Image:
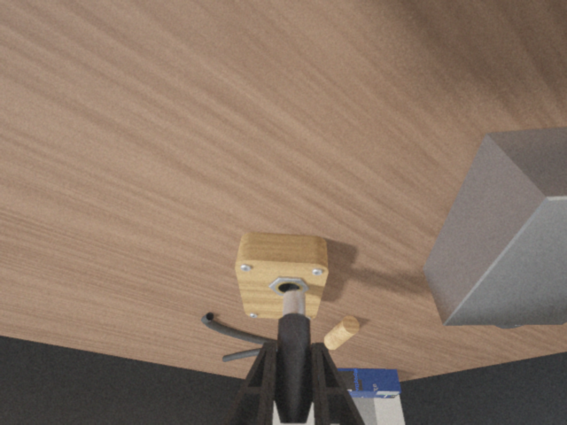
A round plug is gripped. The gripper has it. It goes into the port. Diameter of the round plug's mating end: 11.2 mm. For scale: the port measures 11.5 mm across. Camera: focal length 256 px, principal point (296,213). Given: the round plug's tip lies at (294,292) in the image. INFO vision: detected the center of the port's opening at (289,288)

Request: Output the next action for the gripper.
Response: Tilt the round plug's back end 3° towards the camera, pivoting on its tip. Shift the round plug 2.9 mm left. Then guide it straight in.

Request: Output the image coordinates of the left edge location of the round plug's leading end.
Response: (286,292)

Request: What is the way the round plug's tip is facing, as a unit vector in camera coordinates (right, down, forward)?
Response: [0.00, -0.76, 0.65]

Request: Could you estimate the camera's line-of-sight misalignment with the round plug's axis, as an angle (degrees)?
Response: 67°

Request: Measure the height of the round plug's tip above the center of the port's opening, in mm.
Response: 2.2 mm

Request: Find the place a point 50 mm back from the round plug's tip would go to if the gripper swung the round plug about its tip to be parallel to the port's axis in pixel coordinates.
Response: (289,417)

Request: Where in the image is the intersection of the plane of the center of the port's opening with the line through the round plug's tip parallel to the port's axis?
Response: (294,288)
